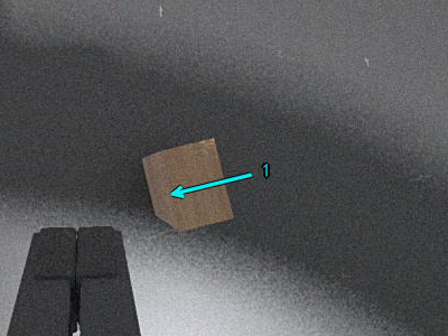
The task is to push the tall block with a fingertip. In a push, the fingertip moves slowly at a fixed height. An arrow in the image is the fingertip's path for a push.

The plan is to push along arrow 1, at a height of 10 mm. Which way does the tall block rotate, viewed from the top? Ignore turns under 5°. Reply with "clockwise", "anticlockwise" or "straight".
clockwise
